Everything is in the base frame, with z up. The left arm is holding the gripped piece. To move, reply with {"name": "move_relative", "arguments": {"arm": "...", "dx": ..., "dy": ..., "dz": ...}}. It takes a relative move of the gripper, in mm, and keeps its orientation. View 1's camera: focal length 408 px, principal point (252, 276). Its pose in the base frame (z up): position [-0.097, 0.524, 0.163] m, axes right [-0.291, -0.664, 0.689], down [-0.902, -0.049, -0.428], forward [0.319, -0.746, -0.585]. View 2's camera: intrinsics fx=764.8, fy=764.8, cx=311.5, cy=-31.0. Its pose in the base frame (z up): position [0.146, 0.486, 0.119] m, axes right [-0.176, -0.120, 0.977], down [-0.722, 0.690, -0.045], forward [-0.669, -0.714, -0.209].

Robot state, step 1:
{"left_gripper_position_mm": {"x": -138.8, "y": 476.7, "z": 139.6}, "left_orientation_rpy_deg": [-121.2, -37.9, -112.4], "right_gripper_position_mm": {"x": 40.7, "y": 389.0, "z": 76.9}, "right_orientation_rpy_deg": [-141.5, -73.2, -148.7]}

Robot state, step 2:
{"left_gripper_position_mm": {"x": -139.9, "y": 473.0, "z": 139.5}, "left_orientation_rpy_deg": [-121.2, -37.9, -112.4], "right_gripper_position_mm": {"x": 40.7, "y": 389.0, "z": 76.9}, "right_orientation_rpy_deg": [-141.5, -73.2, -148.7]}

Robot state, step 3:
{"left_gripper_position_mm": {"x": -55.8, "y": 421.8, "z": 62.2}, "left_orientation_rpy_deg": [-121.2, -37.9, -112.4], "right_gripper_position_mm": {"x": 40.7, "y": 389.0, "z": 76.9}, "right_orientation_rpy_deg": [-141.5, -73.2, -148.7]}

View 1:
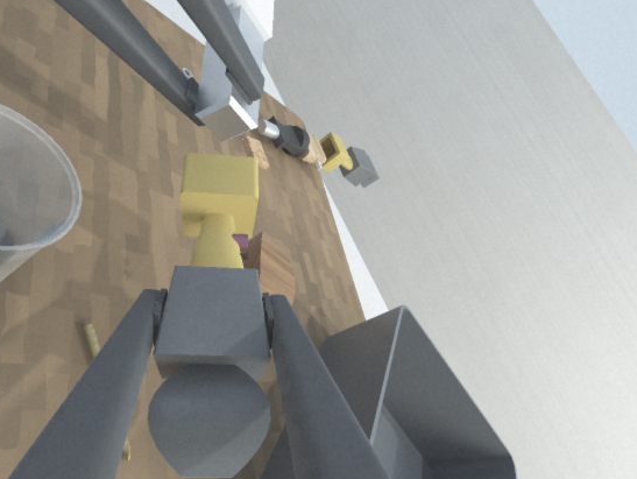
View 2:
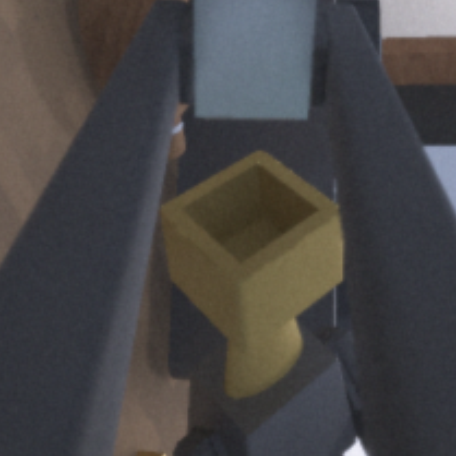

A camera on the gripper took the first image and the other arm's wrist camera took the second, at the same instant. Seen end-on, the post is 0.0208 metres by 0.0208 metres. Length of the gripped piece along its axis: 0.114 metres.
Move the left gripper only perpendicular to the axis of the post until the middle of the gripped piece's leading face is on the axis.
{"name": "move_relative", "arguments": {"arm": "left", "dx": 0.1, "dy": 0.2, "dz": -0.2}}

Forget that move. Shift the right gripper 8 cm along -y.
{"name": "move_relative", "arguments": {"arm": "right", "dx": 0.0, "dy": -80.0, "dz": 0.0}}

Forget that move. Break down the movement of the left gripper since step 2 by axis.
{"x": 84.1, "y": -51.2, "z": -77.3}
